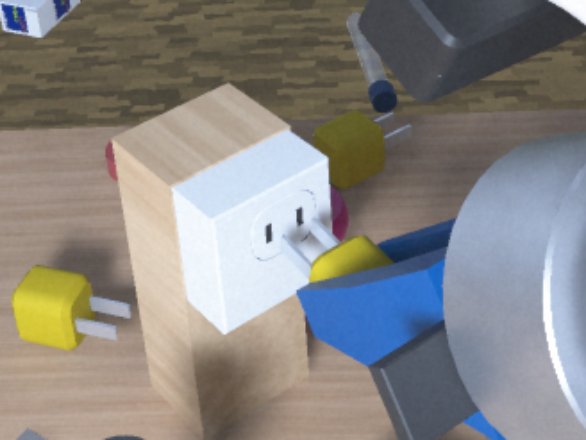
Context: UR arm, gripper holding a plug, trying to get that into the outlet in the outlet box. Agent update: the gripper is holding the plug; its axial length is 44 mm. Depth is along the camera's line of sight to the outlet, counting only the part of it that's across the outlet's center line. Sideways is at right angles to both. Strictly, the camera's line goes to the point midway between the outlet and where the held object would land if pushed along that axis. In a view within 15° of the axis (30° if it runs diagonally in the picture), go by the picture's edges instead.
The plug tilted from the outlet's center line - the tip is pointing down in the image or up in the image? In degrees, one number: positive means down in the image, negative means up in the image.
-7
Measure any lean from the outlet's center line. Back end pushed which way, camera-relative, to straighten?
Toward the camera.
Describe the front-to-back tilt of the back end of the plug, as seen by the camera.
Leaning away from the camera
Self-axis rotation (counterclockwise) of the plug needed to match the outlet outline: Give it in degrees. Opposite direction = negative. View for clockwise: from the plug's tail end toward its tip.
0
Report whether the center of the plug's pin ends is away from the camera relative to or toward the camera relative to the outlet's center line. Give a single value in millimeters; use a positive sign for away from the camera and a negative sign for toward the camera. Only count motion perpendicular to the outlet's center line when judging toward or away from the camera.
+0.5
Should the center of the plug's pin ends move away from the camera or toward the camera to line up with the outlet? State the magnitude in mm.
toward, 0.5 mm
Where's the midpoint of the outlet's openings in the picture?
(284, 225)
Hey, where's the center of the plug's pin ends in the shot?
(296, 232)
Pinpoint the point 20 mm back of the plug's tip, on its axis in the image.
(336, 273)
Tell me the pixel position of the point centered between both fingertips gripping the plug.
(346, 288)
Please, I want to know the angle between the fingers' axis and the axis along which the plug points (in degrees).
45°
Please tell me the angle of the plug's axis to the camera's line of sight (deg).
61°
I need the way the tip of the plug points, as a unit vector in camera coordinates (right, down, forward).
[-0.58, -0.54, 0.61]
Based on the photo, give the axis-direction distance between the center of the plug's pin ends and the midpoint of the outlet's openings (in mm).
5.5 mm
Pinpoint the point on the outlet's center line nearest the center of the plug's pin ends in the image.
(294, 233)
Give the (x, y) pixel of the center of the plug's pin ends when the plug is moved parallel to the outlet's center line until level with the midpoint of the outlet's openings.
(286, 223)
